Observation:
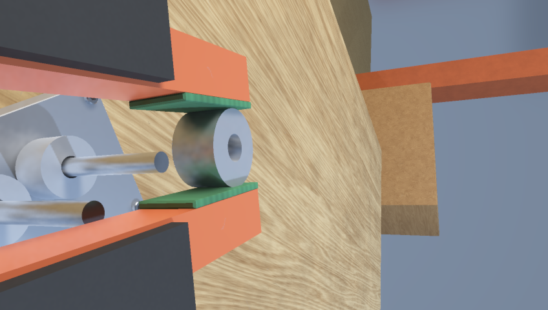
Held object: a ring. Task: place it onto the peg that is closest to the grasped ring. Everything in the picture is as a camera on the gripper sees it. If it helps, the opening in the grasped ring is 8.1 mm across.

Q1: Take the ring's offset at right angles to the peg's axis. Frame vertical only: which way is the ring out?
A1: Toward the top

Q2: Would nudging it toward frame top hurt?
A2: Yes

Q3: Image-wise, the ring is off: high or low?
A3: High
